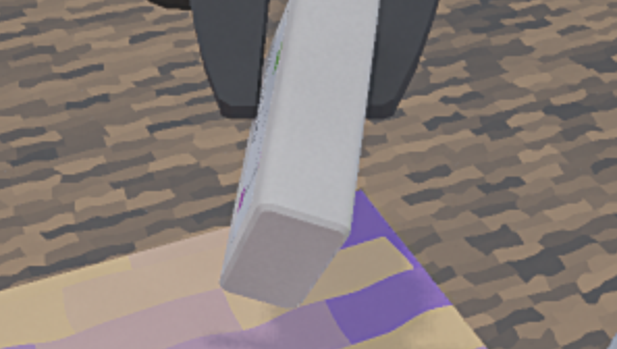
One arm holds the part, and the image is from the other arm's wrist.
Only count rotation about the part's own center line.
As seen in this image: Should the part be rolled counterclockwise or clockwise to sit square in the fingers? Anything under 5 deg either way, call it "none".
Counterclockwise

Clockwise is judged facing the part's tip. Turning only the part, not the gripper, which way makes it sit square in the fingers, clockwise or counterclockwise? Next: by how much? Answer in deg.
21 deg counterclockwise

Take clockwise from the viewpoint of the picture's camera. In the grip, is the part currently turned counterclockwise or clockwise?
Clockwise
